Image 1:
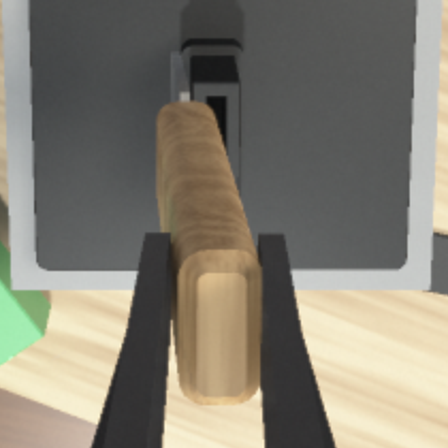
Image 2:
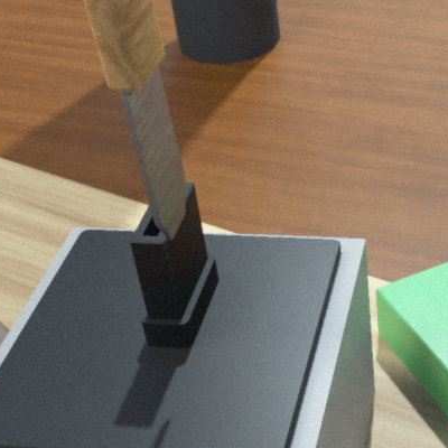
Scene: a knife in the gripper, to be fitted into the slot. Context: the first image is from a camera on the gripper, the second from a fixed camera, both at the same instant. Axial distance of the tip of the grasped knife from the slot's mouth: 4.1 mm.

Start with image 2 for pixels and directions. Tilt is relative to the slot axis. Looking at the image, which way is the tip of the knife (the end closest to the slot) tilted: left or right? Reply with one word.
right

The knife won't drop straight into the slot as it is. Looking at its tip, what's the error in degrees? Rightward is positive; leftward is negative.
+2°

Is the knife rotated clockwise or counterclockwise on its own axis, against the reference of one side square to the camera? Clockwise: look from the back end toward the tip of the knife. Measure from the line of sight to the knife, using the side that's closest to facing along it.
clockwise

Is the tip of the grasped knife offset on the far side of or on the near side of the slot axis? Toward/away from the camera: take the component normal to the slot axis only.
near side

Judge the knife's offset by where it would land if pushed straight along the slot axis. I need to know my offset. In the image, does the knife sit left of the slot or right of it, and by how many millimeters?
Right of it, 2.9 mm

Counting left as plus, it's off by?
-2.9 mm

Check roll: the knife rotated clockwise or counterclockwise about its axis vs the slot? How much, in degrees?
0°

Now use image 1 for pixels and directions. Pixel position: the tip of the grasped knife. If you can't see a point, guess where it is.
(173, 96)

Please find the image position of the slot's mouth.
(216, 153)

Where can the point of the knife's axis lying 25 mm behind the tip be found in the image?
(179, 128)

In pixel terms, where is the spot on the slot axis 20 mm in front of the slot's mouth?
(219, 182)

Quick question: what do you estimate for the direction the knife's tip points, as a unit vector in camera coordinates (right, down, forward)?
[-0.03, -0.24, 0.97]

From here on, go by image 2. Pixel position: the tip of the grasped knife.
(177, 226)

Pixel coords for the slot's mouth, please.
(162, 210)

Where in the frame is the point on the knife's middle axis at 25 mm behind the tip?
(155, 140)

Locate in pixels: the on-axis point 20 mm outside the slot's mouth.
(148, 145)

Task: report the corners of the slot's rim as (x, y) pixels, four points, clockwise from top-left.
(167, 186), (182, 187), (157, 236), (141, 235)

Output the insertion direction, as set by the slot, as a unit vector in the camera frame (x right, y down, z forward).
[0.05, 0.76, 0.64]

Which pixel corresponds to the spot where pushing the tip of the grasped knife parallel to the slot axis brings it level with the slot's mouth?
(180, 239)

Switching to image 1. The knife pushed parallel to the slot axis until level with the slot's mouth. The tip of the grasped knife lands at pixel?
(173, 91)
